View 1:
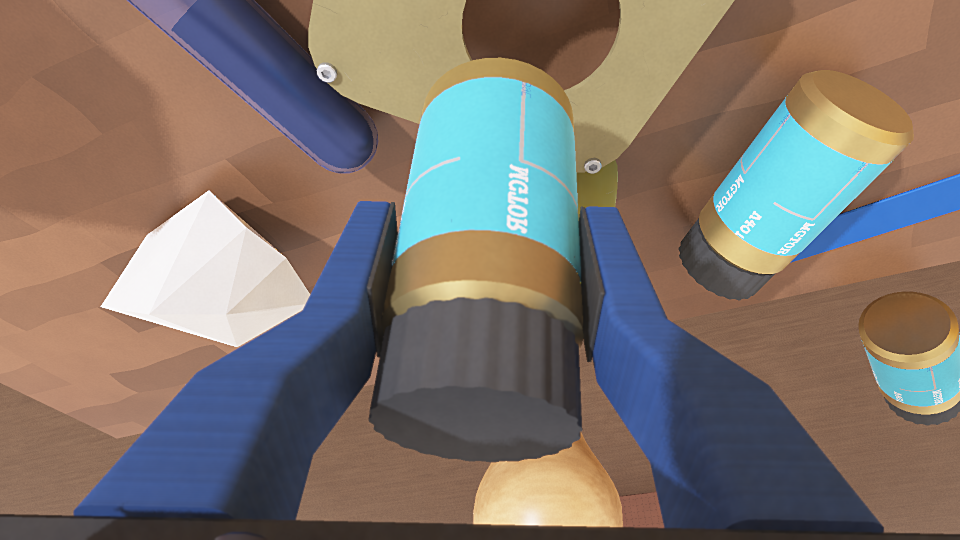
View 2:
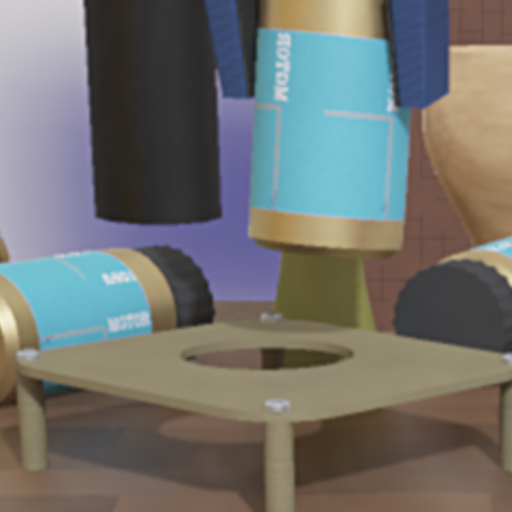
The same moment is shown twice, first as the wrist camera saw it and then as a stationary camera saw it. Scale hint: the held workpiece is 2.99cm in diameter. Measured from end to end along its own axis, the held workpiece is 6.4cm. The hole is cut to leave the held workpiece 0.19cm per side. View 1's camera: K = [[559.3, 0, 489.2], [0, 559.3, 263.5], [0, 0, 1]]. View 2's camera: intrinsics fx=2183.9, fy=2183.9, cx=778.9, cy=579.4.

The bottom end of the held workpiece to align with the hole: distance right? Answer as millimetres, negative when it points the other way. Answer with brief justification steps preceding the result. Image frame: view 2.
Leading end at [325, 251], hole at [267, 354]
Gap along the axis ≈ 19.7 mm
Pushed straight in, it lands at [327, 349]
Its miss has a component of 60.3 px right
Scale that way ≈ 5.13 px/mm
Offset = 60.3 / 5.13 = 11.8 mm
Answer: -11.8
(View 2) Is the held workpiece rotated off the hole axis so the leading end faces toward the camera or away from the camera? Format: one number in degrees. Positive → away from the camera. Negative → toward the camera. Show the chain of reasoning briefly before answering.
If it were straight, the held workpiece would be seen about 82° from end-on
It's seen about 86° from end-on
Its back end leans 86 - 82 = 4° away from the camera, so its leading end points toward the camera
Answer: -4
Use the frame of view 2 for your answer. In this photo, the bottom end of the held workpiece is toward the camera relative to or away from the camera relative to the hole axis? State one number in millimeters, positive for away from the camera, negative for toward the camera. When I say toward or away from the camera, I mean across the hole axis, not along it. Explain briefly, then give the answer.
View 2: leading end at [325, 251], hole at [267, 354]
View 1: leading end at [497, 117], hole at [540, 29]
Let g be the gap along the axis, d the offset away from view 2's camera, and s the offset to the right in view 2
s ≈ 11.8 mm
In view 2 it looks 20.1 mm out along the axis: 0.98 g + 0.18 d = 20.1
In view 1 it looks 15.0 mm out along the axis: 0.44 g + 0.87 d + 0.24 s = 15.0
Solving: g = 19.8 mm, d = 4.0 mm
Answer: 4.0
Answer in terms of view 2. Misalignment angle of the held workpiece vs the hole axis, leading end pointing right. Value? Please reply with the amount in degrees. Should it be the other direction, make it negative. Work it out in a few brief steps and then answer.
Leading end at [325, 251]
30 mm back along its center line: [333, 97]
If it were straight, that would be at [321, 97]
The difference has a component of 12.5 px right
At about 5.23 px/mm, that's 12.5 / 5.23 = 2.4 mm
Its back end leans asin(2.4 / 30) = 5° that way, so its leading end points left
Answer: -5
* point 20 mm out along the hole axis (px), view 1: [545, 79]
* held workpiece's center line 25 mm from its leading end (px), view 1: [491, 211]
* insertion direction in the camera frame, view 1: [0.01, -0.75, 0.66]
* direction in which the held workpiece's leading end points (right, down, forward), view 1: [0.06, -0.81, 0.59]
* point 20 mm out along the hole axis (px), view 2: [264, 252]
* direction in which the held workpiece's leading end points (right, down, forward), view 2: [-0.10, 0.98, 0.20]
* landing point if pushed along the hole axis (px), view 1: [498, 67]
